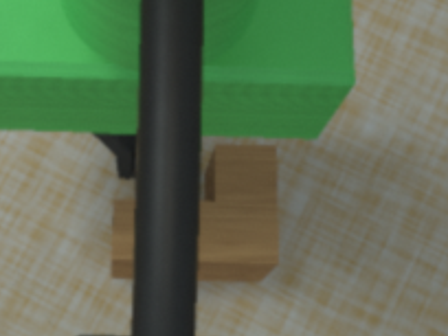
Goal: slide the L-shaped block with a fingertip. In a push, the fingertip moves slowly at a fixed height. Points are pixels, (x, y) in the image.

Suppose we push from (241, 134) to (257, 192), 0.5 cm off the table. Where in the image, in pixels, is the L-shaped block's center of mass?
(203, 227)

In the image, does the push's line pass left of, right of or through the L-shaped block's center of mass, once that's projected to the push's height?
Right of it

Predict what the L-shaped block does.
It slides, and turns clockwise by about 15° (seen from above).
